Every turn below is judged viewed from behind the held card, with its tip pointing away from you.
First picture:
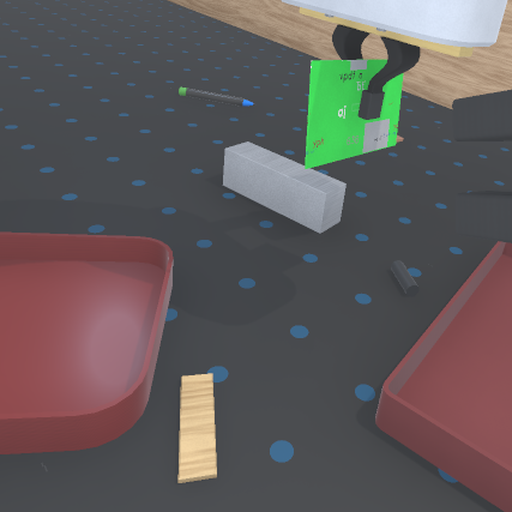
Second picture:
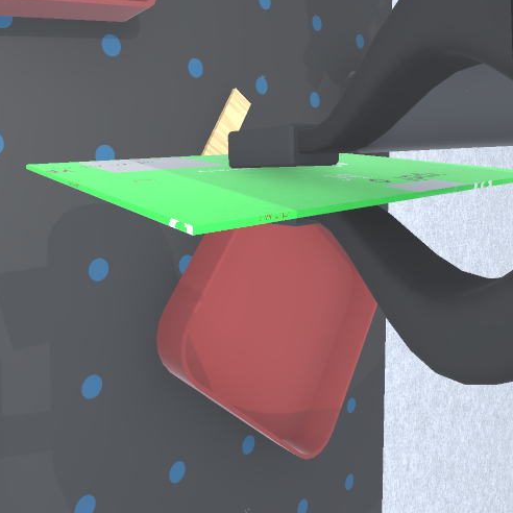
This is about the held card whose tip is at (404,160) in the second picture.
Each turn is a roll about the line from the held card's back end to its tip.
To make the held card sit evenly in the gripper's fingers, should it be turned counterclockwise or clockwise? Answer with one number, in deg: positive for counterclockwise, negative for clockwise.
8
